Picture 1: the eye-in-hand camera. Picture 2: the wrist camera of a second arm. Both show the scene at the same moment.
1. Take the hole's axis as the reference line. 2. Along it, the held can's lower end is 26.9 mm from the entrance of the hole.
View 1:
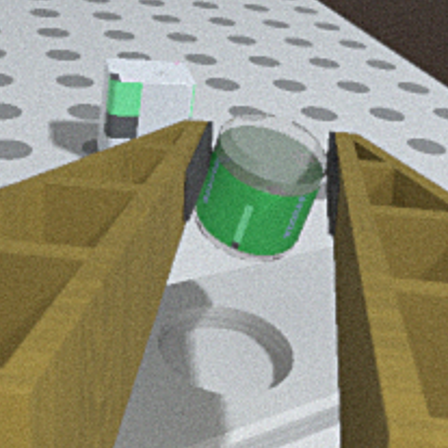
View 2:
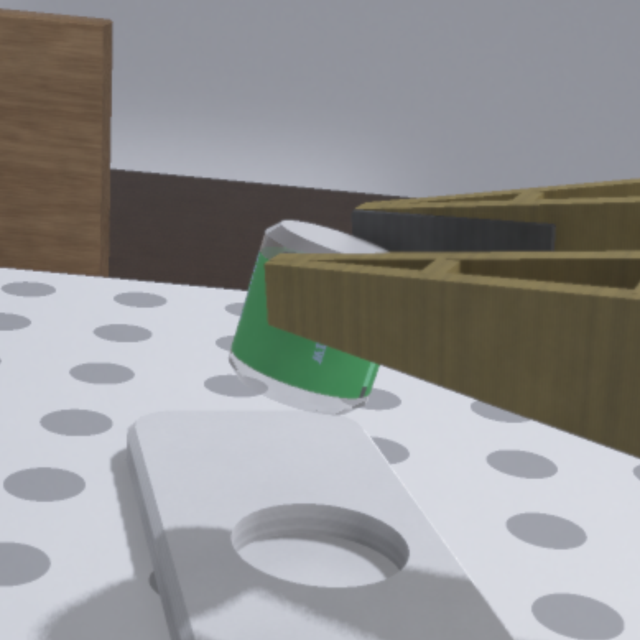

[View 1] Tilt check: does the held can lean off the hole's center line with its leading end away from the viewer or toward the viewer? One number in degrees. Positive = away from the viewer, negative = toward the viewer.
10
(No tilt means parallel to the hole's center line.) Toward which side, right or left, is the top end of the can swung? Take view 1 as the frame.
right
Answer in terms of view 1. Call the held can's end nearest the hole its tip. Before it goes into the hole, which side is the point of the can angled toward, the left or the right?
It's angled toward the left.
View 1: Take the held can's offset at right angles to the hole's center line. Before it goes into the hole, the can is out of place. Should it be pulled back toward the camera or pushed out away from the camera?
Pulled back
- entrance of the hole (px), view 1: [226, 347]
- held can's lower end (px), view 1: [243, 229]
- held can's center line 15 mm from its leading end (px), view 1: [262, 178]
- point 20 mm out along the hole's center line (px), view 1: [238, 273]
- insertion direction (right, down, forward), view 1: [-0.14, 0.92, 0.36]
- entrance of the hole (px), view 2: [320, 542]
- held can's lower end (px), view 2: [294, 390]
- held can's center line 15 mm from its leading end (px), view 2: [321, 304]
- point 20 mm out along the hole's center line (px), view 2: [332, 437]
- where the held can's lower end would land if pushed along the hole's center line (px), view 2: [280, 532]
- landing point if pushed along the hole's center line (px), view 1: [226, 327]
